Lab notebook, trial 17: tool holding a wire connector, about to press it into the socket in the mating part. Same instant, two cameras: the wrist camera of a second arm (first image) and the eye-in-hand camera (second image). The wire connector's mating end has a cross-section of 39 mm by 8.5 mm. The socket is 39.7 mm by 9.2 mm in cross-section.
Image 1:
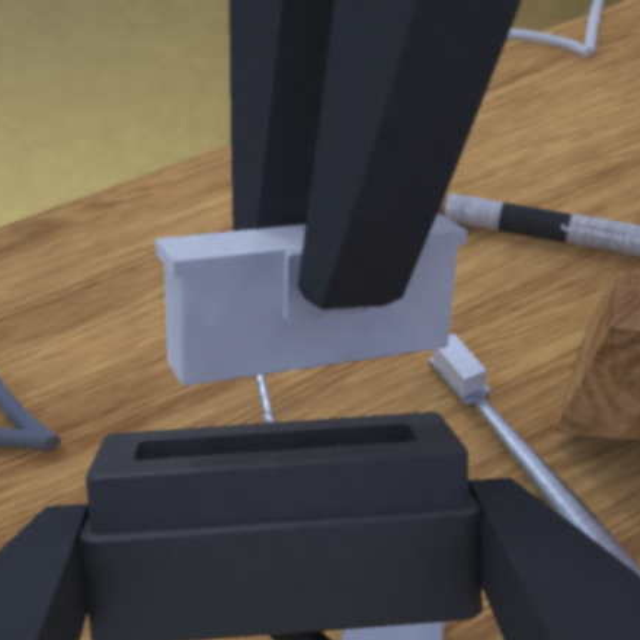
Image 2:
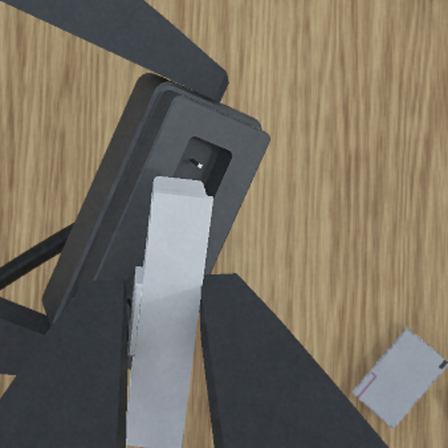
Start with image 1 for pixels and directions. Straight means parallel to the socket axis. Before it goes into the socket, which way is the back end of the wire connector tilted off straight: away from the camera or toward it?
The back end is tilted 13.4° toward the camera.
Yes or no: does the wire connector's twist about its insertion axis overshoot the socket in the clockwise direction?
No
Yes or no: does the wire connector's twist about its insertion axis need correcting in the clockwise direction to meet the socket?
Yes
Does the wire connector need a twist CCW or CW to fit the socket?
It needs a 17.7° twist CW.
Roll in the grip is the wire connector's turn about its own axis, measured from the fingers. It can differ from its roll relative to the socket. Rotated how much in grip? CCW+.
-9.4°
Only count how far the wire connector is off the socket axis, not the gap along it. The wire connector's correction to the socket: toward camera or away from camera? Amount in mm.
Away from camera, 2 mm.
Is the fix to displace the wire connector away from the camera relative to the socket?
Yes
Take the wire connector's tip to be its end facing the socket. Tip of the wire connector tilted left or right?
Left
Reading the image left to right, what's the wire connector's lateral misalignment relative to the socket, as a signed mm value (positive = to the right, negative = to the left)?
+6 mm
